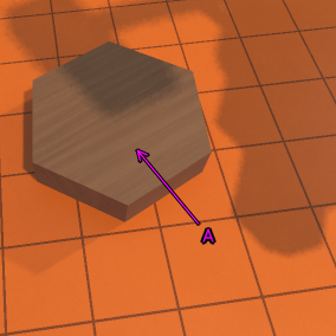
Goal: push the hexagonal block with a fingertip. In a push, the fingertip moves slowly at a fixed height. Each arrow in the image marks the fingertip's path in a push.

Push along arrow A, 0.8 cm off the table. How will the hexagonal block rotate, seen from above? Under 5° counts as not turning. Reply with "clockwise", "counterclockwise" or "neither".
neither
